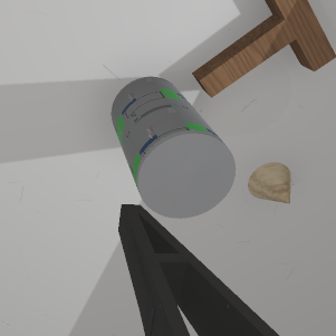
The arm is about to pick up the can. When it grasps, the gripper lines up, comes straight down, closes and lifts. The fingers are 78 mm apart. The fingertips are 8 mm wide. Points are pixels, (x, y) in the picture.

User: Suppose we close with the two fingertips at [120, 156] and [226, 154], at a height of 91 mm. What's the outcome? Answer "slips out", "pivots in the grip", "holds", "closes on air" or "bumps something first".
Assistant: holds
